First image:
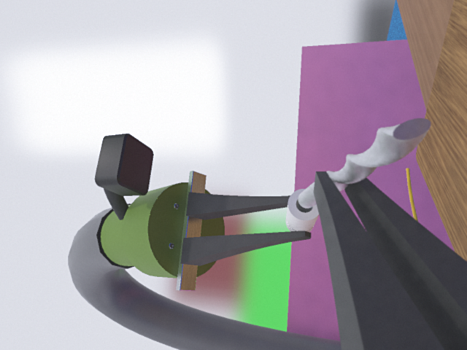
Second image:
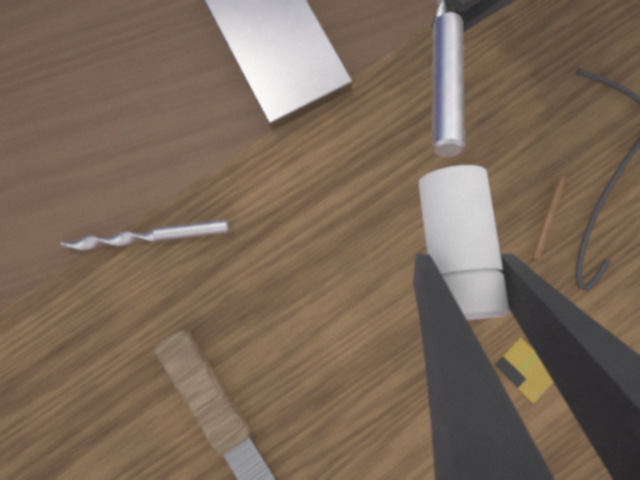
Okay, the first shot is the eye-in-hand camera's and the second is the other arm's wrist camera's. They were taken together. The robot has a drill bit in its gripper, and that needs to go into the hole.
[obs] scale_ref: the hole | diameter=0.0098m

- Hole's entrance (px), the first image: (304, 204)
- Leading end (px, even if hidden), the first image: (306, 199)
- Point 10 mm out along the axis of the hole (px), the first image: (306, 198)
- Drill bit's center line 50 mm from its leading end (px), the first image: (333, 181)
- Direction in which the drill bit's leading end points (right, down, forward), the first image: [0.00, 0.22, 0.98]
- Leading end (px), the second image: (448, 150)
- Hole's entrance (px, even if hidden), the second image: (451, 178)
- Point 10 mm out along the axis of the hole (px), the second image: (447, 145)
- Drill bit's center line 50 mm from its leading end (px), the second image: (447, 18)
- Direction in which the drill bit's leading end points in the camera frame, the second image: [-0.09, 0.94, -0.34]
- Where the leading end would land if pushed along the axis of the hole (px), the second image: (452, 178)
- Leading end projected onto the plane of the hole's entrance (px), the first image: (305, 204)
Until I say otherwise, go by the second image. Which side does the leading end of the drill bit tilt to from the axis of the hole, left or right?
Left
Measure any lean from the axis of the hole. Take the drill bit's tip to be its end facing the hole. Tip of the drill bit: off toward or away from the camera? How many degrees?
Toward, 10°
